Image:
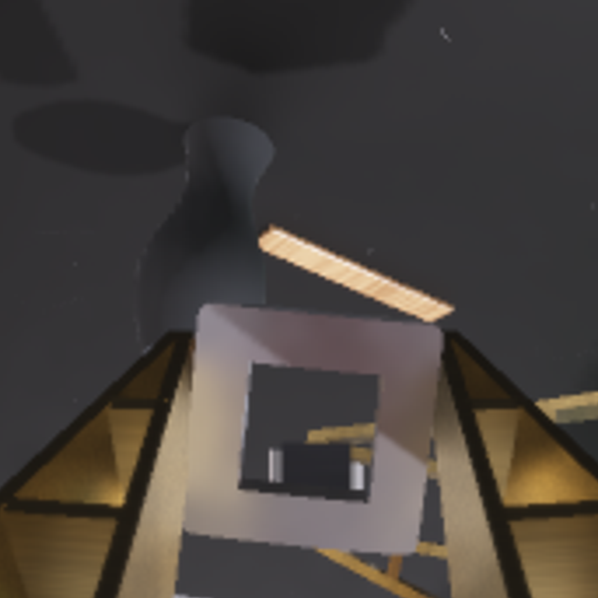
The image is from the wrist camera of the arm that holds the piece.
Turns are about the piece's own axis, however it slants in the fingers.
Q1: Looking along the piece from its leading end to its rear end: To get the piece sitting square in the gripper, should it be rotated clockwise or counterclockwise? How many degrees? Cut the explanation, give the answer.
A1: Clockwise, 6°
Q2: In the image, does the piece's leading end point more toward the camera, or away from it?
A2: Away
